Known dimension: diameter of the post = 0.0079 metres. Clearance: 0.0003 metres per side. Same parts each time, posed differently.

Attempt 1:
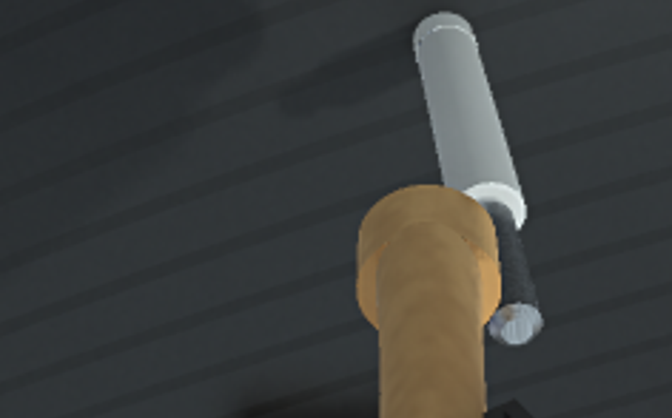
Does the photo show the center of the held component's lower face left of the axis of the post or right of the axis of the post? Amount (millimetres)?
left, 9.6 mm
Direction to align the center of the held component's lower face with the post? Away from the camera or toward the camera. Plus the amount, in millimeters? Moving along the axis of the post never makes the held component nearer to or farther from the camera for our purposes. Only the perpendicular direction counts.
away, 19.5 mm
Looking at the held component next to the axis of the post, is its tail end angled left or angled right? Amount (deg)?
left, 4°
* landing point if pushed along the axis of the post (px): x=426, y=237

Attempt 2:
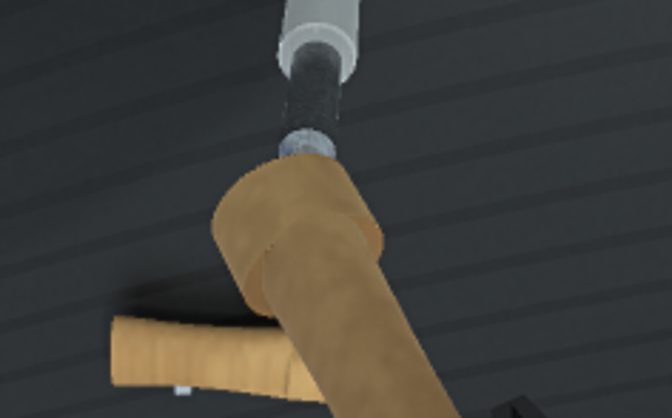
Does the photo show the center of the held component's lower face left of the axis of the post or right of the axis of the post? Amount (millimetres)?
left, 2.8 mm
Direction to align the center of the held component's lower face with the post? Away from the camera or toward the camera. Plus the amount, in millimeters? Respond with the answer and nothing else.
away, 2.6 mm
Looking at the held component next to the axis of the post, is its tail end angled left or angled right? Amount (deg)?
right, 28°
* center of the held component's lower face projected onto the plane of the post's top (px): x=287, y=141

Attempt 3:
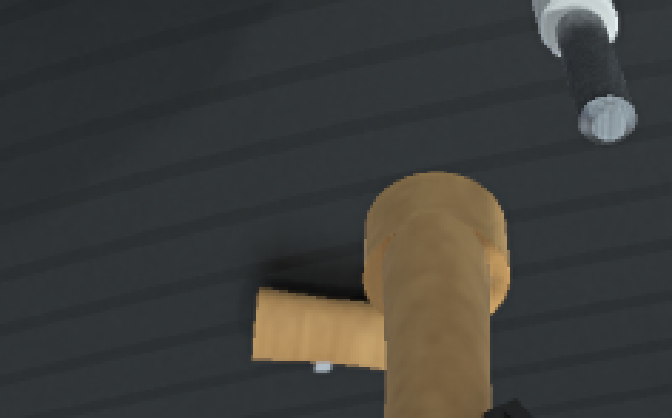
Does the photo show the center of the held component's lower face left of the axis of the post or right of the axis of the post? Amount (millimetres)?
left, 25.1 mm
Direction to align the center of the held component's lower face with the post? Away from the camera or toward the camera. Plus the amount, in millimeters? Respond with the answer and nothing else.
toward, 5.7 mm
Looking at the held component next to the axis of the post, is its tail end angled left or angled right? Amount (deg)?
left, 2°
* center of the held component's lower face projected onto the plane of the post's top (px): x=433, y=189
